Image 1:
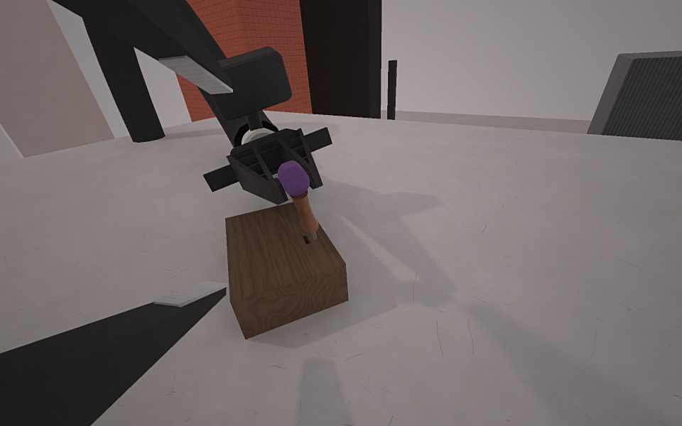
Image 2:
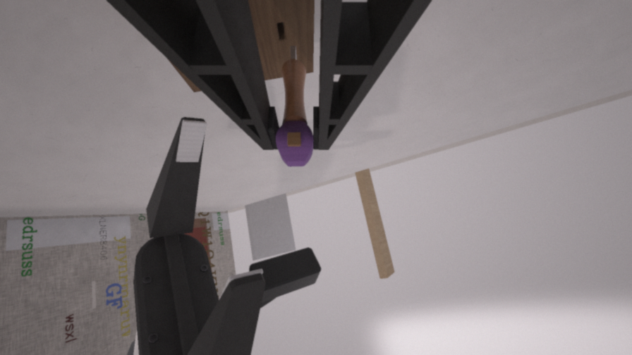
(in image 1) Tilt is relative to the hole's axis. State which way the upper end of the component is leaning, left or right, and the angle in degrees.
Left, 8.9 degrees
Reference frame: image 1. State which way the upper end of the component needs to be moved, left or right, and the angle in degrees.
Right, 8.9 degrees
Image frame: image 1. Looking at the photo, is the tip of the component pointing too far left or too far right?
It's pointing too far right.
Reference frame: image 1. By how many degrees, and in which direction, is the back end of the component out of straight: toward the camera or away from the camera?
3.0°, toward the camera
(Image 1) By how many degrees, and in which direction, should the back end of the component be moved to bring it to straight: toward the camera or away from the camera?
3.0°, away from the camera
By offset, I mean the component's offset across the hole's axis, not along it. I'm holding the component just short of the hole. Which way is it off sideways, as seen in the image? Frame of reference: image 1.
Right.
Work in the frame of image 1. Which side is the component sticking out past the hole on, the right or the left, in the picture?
right
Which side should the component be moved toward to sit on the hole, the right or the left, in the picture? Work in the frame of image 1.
left
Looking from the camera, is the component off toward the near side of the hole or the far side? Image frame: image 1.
Near side
